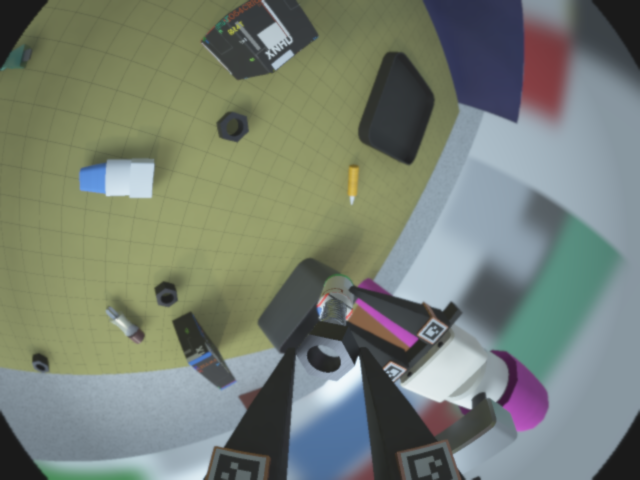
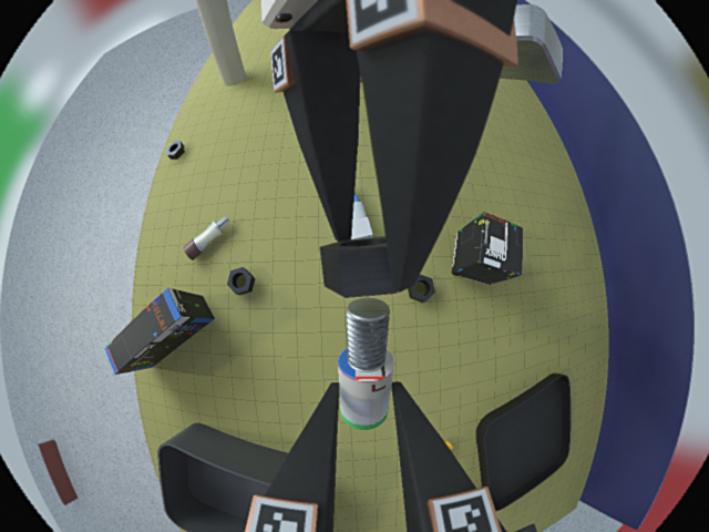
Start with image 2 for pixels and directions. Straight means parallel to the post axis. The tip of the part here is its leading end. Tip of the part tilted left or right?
Right

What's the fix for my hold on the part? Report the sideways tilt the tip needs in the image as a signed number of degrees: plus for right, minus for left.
-5.7°

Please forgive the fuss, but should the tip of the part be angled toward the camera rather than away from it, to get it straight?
No

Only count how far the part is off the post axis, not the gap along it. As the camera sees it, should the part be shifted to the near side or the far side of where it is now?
the far side
